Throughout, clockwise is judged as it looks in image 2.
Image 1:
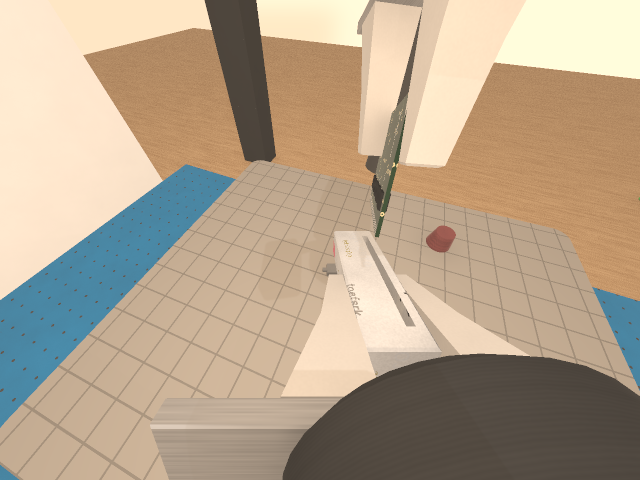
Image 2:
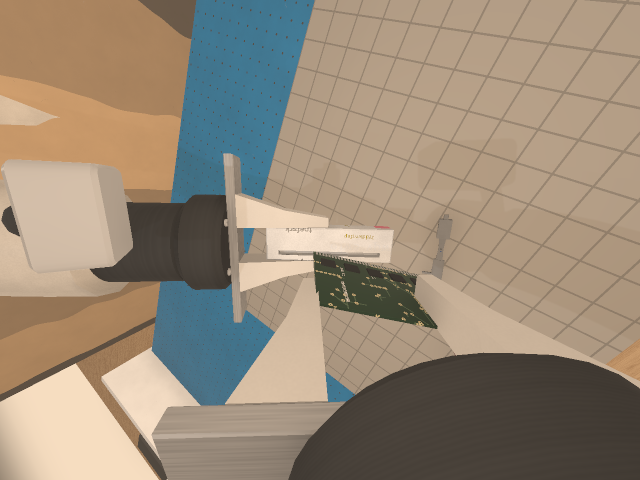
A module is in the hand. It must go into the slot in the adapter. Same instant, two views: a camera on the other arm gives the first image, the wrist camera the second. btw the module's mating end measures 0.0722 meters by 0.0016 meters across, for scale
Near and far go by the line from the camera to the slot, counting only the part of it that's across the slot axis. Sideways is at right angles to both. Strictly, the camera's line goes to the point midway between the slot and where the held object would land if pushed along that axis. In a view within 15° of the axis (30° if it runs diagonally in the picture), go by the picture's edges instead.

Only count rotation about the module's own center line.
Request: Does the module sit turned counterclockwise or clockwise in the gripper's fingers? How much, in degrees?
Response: Clockwise, 15 degrees
